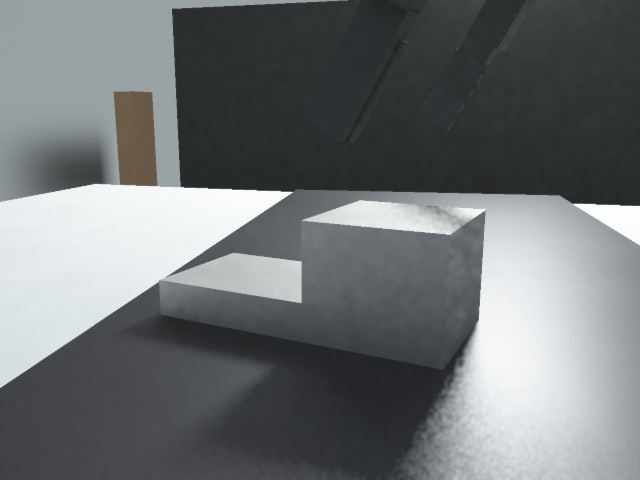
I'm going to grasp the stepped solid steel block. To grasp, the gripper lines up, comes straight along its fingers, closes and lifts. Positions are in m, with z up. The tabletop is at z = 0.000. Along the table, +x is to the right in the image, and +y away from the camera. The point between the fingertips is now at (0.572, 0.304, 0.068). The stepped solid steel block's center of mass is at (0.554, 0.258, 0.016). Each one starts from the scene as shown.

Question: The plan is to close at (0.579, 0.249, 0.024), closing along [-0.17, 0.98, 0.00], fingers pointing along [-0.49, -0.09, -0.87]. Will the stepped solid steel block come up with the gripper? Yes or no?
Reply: No

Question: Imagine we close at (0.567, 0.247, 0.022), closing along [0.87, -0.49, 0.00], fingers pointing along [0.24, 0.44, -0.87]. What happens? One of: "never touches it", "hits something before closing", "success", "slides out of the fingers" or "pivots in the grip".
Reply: success

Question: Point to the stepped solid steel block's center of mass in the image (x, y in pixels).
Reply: (353, 279)

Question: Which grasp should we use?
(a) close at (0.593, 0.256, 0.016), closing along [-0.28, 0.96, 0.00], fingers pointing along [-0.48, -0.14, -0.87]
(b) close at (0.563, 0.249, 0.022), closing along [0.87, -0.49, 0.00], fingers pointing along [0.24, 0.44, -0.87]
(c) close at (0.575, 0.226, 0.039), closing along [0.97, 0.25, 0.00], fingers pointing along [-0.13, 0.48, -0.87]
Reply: (b)

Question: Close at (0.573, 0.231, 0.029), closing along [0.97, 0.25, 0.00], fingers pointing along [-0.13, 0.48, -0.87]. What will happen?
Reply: It slips out as the fingers close.

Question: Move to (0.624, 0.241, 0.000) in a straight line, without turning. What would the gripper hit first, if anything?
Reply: The stepped solid steel block

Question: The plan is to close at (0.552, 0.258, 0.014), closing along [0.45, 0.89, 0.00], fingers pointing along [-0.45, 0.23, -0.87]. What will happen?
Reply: It's held firmly, and lifts cleanly.

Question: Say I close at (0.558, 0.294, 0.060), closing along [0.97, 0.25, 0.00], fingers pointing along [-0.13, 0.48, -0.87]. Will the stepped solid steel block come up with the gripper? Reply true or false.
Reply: false

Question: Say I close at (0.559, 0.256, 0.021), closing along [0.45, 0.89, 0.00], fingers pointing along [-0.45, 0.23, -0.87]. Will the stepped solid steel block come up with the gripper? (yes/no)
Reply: yes

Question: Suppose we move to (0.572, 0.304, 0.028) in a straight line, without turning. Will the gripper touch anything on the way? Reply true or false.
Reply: true
